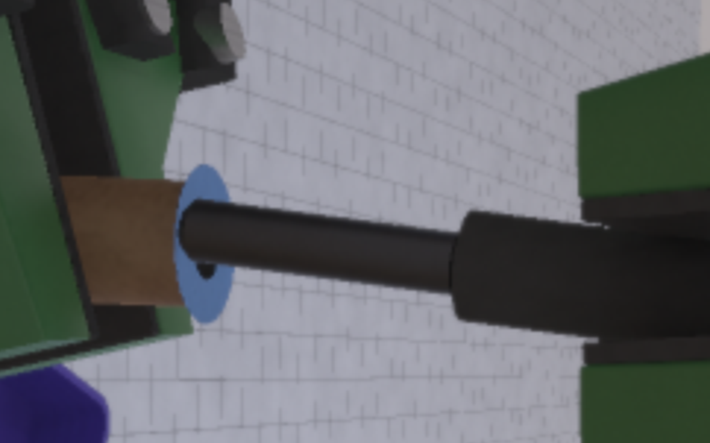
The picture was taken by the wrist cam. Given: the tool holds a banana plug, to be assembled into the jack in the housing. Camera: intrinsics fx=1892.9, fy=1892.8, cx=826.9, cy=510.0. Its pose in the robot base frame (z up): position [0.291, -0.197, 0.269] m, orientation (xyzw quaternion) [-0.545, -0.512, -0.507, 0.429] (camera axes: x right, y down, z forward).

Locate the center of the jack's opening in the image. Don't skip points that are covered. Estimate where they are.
(205,244)
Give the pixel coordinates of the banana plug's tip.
(187,228)
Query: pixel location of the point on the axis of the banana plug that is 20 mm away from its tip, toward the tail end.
(498,269)
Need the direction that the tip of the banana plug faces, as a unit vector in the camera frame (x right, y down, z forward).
[-0.99, -0.13, 0.04]
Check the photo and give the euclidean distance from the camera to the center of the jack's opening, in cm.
13.5 cm
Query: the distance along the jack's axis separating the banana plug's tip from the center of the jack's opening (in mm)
1.6 mm
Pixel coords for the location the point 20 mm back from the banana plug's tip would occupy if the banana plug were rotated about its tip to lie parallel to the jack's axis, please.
(500,241)
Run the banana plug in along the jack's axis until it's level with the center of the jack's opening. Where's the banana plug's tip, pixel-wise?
(162,227)
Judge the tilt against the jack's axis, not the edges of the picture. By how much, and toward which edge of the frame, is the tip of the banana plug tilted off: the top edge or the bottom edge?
5° toward the top edge
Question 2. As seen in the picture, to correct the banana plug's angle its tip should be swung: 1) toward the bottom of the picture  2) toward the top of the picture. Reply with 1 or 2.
1
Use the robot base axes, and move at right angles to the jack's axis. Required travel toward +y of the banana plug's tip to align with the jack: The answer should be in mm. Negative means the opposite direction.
+7.1
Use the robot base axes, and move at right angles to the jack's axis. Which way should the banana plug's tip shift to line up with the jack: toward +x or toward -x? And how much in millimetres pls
+x, 0.9 mm
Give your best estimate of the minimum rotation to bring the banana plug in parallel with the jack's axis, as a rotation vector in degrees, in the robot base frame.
[0, -5, 0]
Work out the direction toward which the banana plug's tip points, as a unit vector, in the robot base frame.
[-0.09, -0.07, -0.99]
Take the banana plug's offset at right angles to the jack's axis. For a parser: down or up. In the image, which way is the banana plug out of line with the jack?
up
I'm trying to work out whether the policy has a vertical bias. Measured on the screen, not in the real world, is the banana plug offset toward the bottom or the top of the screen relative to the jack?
Top
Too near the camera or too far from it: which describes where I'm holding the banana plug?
Too near the camera.
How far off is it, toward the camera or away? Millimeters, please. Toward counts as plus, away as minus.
+7.1 mm
